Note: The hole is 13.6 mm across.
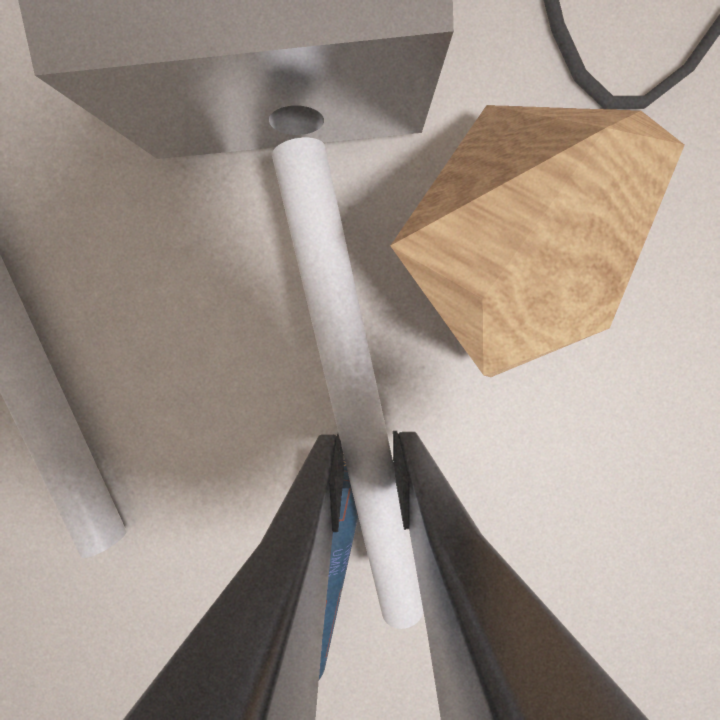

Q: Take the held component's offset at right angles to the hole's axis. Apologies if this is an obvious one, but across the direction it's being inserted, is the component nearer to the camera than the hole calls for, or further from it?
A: nearer

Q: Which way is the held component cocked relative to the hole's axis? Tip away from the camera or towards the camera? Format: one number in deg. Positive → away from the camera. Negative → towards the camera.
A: +2

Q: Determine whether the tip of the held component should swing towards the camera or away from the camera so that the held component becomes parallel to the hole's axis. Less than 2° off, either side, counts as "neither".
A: neither

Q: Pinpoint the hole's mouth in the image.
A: (296, 121)

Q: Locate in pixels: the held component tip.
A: (298, 152)

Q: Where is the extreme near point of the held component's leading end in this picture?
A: (297, 138)

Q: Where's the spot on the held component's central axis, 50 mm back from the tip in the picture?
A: (343, 348)

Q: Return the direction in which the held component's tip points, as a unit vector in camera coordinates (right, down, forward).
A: [-0.21, -0.97, -0.15]

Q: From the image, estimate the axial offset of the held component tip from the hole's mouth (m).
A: 0.0079 m

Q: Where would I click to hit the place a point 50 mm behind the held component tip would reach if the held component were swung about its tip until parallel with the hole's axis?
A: (320, 351)

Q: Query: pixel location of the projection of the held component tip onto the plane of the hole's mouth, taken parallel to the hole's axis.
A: (295, 116)
